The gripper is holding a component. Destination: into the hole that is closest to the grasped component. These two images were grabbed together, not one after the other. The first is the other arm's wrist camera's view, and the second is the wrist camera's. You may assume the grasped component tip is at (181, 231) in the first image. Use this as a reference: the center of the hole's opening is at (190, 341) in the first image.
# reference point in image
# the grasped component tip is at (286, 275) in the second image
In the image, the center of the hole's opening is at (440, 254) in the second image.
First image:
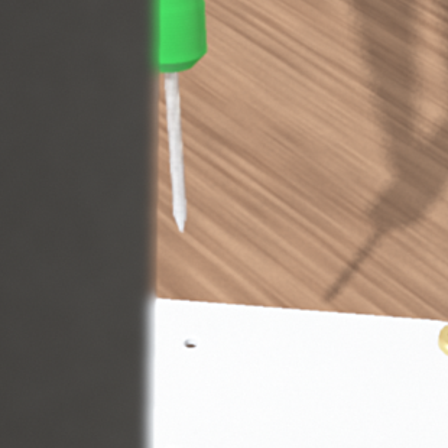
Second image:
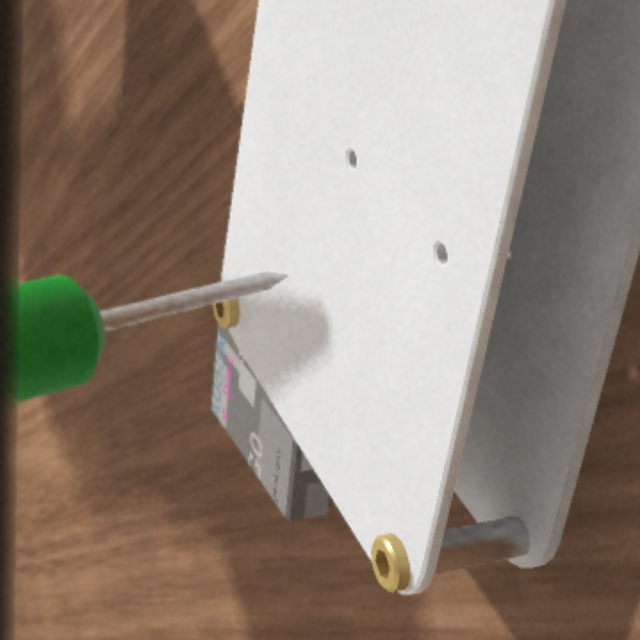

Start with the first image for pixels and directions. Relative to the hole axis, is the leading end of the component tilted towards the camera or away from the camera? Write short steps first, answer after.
Leading end at (181, 231)
30 mm back along its center line: (168, 42)
If it were straight, that would be at (176, 66)
The difference has a component of 31.5 px away from the camera
At about 3.91 px/mm, that's 31.5 / 3.91 = 8.1 mm
Its rear end leans asin(8.1 / 30) = 16° that way, so its leading end points towards the camera
Answer: towards

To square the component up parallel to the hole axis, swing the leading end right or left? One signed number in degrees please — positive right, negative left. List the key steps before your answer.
Leading end at (181, 231)
30 mm back along its center line: (168, 42)
If it were straight, that would be at (176, 66)
The difference has a component of 7.6 px left
At about 7.17 px/mm, that's 7.6 / 7.17 = 1.1 mm
Its rear end leans asin(1.1 / 30) = 2° that way, so its leading end points right
Answer: -2

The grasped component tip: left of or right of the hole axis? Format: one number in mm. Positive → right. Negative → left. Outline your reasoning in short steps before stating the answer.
Leading end at (181, 231), hole at (190, 341)
Gap along the axis ≈ 21.4 mm
Pushed straight in, it lands at (184, 330)
Its miss has a component of 6.3 px left
Scale that way ≈ 6.13 px/mm
Offset = 6.3 / 6.13 = 1.0 mm
Answer: -1.0

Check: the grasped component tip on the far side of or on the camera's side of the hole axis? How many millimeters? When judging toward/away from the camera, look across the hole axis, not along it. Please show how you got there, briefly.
The first image: leading end at (181, 231), hole at (190, 341)
The second image: leading end at (286, 275), hole at (440, 254)
Let g be the gap along the axis, d the offset away from the first image's camera, and s the offset to the right in the first image
s ≈ -1.0 mm
In the first image it looks 16.8 mm out along the axis: 0.7 g + 0.72 d = 16.8
In the second image it looks 16.9 mm out along the axis: 0.86 g - 0.46 d + 0.24 s = 16.9
Solving: g = 21.3 mm, d = 2.6 mm
Answer: far side, 2.6 mm

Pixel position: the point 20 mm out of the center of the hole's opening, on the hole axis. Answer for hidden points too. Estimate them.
(188, 250)

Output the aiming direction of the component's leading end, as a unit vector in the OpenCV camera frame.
[0.02, 0.90, 0.44]

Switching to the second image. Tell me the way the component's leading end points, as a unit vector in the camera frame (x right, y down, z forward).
[0.81, -0.07, 0.58]

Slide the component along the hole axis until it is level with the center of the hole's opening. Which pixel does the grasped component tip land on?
(452, 255)

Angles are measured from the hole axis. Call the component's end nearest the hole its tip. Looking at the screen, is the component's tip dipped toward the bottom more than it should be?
No

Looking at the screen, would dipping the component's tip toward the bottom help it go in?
Yes
